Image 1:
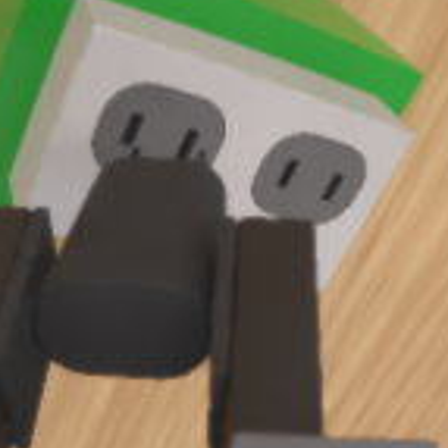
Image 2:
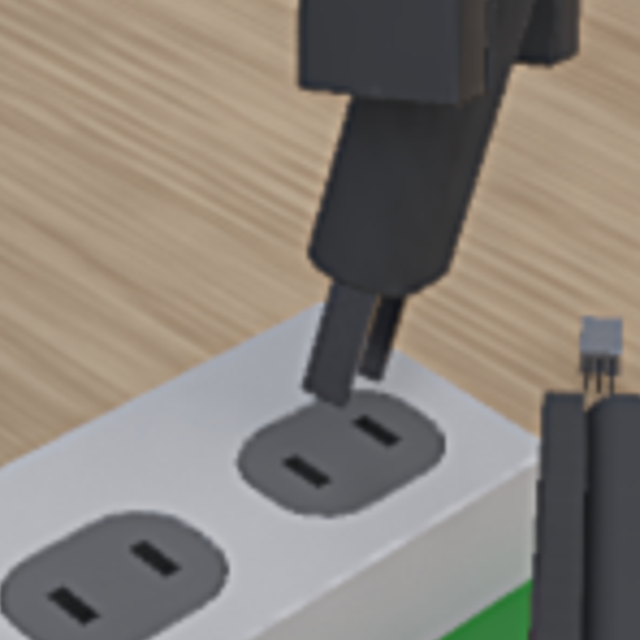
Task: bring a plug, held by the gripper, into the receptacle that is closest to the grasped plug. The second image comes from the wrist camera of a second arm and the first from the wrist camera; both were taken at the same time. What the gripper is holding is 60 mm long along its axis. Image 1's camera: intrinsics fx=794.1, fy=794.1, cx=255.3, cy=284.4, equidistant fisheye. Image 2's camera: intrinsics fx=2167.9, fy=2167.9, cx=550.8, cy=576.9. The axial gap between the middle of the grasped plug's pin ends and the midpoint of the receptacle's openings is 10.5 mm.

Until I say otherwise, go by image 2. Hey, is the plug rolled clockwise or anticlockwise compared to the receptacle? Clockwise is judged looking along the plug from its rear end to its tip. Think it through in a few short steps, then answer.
Across its tip, its midline runs from (320, 377) to (363, 395)
Matched to the receptacle, that would run from (325, 375) to (358, 397)
So it's rolled about 23° anticlockwise
Answer: anticlockwise

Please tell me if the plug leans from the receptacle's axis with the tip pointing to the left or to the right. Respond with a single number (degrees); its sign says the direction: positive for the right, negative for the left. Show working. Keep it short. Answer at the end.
Tip at (342, 386)
30 mm back along its center line: (405, 172)
If it were straight, that would be at (339, 189)
The difference has a component of 67.3 px to the right
At about 8.11 px/mm, that's 67.3 / 8.11 = 8.3 mm
Its rear end leans asin(8.3 / 30) = 16° that way, so its tip points to the left
Answer: -16

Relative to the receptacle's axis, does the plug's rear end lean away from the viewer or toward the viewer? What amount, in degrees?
away, 15°

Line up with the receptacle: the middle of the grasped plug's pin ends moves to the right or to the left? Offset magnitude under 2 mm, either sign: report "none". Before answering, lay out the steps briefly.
Tip at (342, 386), receptacle at (342, 451)
Gap along the axis ≈ 10.5 mm
Pushed straight in, it lands at (342, 449)
Its miss has a component of 0.8 px to the right
Scale that way ≈ 7.48 px/mm
Offset = 0.8 / 7.48 = 0.1 mm
Answer: none
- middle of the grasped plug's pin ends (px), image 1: (170, 162)
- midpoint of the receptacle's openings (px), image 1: (159, 137)
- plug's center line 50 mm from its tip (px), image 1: (132, 291)
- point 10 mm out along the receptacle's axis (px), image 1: (171, 160)
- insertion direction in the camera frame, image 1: [-0.32, -0.60, 0.73]
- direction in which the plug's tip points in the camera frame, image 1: [0.01, -0.50, 0.87]
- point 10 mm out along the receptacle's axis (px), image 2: (341, 391)
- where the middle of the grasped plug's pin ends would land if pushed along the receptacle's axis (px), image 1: (158, 138)
